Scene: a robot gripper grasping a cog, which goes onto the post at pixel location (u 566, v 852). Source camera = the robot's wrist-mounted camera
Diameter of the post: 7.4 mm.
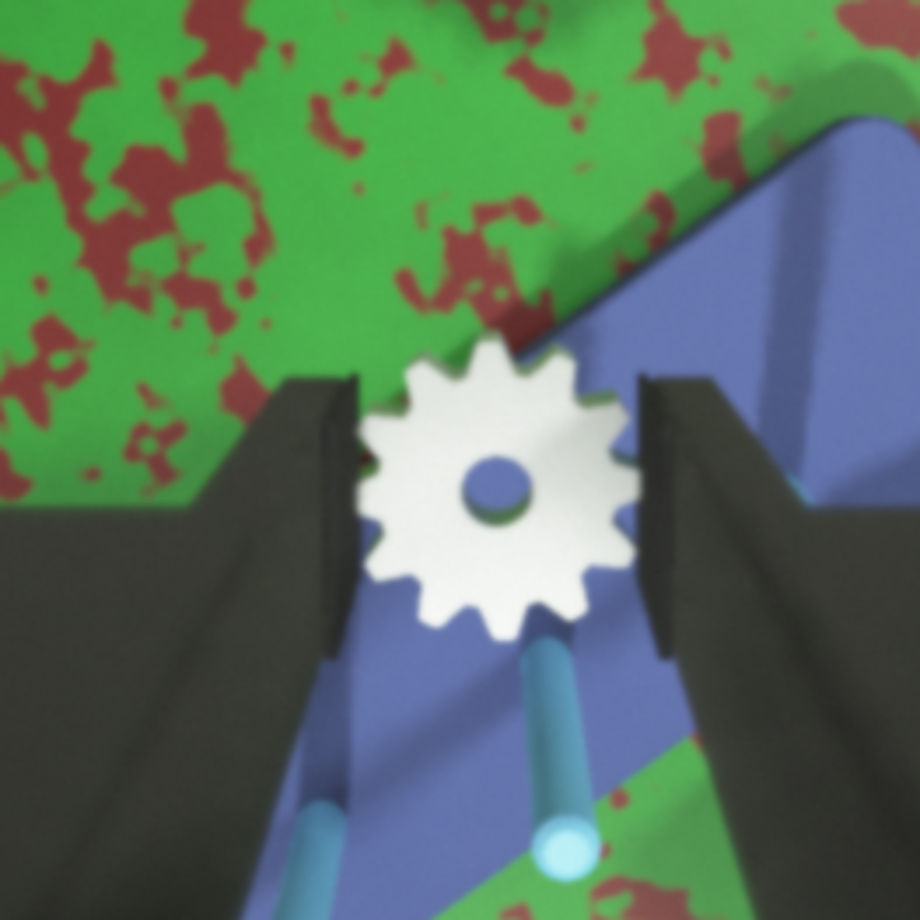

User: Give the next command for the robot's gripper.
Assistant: Move the cog 4.2 mm right and 43.0 mm farther from the camera. Then guide it straight on.
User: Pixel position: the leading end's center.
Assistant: (496, 473)
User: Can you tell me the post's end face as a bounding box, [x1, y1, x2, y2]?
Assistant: [544, 831, 589, 874]
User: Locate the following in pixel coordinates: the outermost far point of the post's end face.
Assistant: (568, 874)
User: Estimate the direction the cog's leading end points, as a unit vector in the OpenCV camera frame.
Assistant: [0.00, -0.10, 0.99]
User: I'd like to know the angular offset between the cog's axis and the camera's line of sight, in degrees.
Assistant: 13
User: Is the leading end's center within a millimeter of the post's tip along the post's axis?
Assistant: Yes
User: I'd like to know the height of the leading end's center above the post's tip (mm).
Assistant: 0.3
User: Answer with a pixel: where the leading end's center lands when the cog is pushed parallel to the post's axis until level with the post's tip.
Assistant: (496, 473)
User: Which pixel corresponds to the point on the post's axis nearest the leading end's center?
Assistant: (567, 854)
